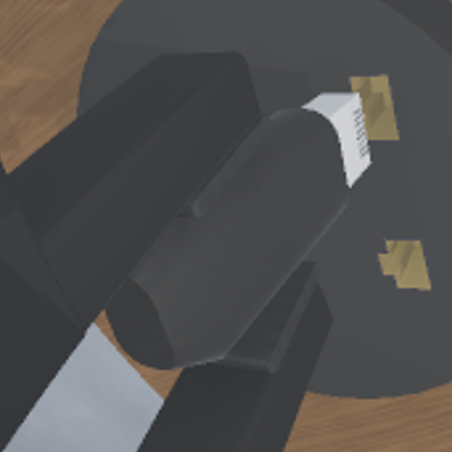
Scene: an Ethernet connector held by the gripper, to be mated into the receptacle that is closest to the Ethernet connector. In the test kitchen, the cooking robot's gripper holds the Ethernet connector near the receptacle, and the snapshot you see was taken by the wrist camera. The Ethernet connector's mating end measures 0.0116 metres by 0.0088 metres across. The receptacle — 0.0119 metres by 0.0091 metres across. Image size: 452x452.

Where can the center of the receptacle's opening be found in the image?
(374, 108)

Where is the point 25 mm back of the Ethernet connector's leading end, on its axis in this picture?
(277, 191)

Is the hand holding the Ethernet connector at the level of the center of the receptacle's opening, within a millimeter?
no

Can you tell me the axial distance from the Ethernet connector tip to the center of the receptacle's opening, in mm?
9 mm

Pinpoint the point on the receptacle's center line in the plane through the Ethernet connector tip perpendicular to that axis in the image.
(357, 131)

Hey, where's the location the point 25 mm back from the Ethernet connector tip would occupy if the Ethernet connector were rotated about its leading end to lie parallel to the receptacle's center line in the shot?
(283, 208)

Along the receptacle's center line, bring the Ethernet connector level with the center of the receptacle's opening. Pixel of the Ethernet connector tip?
(364, 105)

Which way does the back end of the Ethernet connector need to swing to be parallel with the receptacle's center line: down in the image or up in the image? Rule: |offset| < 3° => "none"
down

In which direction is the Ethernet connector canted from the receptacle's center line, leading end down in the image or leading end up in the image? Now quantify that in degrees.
down, 6°

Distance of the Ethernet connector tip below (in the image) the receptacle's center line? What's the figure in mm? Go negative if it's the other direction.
-1

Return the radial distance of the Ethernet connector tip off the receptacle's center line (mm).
2 mm
